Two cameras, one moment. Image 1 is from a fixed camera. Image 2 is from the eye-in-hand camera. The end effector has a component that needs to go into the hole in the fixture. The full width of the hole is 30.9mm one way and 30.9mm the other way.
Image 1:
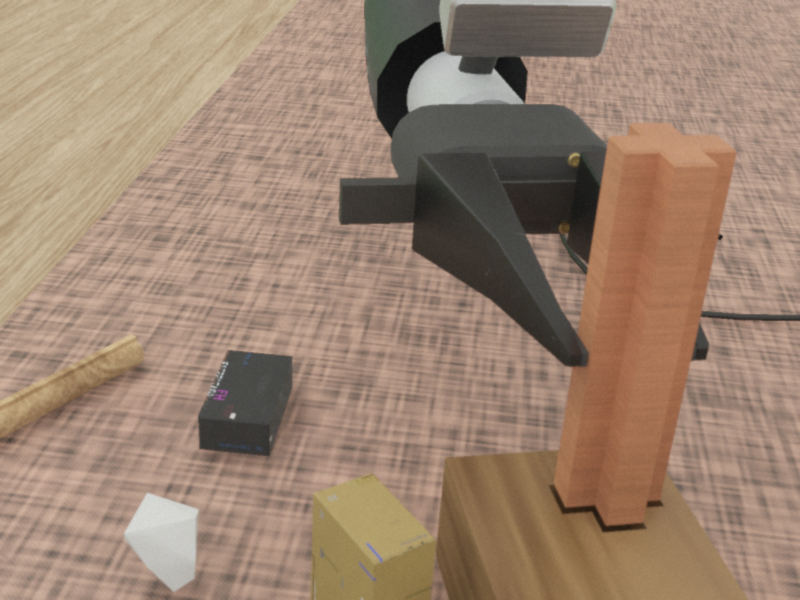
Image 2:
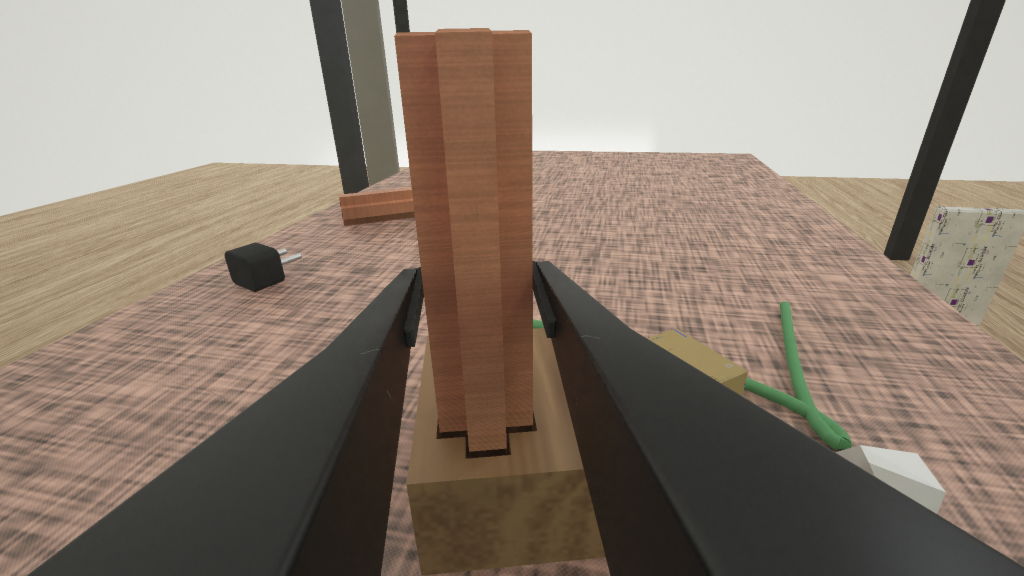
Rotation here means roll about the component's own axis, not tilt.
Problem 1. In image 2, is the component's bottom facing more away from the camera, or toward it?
away

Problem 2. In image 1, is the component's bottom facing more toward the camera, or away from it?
away
